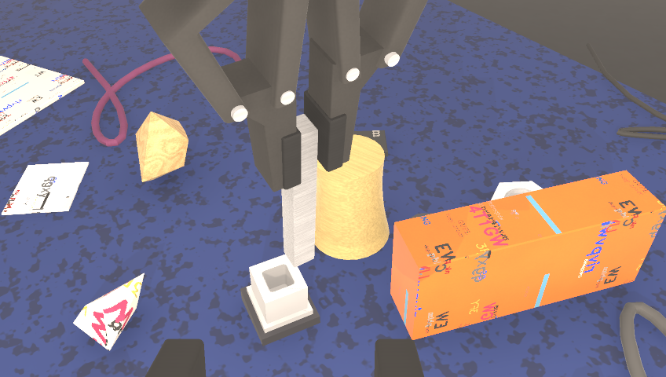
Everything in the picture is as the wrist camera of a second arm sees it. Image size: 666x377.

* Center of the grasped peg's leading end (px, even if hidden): x=299, y=255
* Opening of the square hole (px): x=278, y=277
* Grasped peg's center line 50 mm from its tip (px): x=298, y=179
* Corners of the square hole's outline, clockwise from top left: x=261, y=271, x=285, y=262, x=295, y=282, x=270, y=292
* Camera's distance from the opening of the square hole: 26.4 cm
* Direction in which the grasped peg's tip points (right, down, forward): [-0.04, 0.66, 0.75]
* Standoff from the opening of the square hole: 10.5 mm
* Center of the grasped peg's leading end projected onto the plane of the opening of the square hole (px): x=299, y=267
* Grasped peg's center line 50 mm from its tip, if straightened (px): x=298, y=181
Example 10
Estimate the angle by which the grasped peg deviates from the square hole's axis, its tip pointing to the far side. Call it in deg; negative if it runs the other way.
-1
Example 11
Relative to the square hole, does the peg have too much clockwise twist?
No.
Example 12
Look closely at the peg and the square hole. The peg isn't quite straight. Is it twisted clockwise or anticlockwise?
anticlockwise
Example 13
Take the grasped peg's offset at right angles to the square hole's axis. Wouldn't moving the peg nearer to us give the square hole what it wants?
Yes
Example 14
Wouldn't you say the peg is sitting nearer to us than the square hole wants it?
No
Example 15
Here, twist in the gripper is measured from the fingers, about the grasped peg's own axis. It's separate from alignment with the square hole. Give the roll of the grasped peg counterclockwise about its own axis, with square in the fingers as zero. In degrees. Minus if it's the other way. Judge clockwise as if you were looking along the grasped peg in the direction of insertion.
0
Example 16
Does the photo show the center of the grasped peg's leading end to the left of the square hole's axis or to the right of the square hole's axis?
Right
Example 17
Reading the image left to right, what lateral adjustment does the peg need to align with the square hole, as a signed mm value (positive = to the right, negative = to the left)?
-9.6 mm
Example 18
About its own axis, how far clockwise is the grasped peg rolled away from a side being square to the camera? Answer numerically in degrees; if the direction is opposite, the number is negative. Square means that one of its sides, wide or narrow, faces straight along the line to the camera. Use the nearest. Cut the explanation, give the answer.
-29
